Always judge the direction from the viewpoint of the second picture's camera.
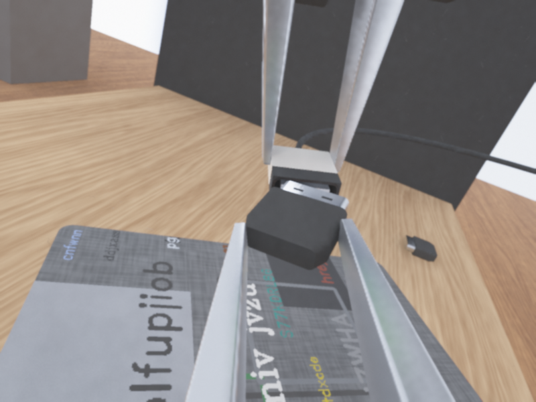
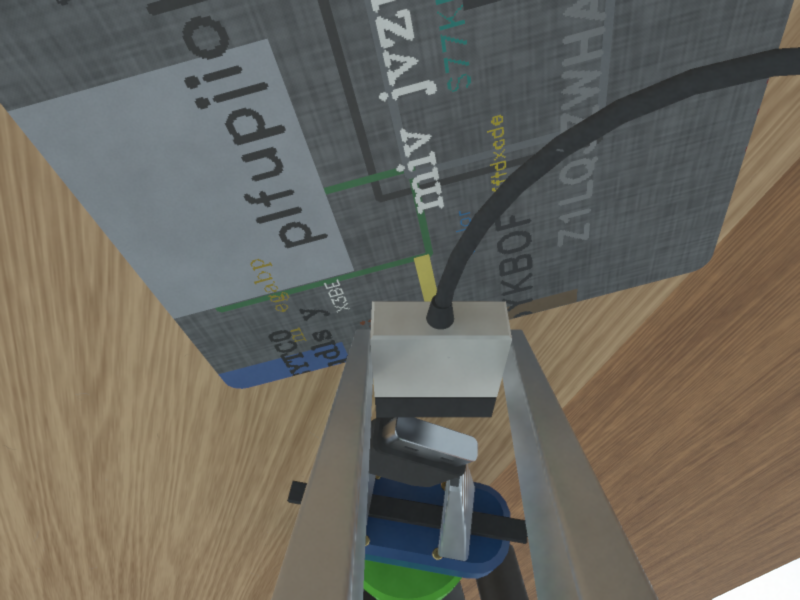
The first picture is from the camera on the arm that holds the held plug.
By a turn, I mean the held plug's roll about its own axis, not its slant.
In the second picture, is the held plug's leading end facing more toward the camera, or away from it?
toward
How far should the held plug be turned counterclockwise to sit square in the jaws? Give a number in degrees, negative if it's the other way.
-3
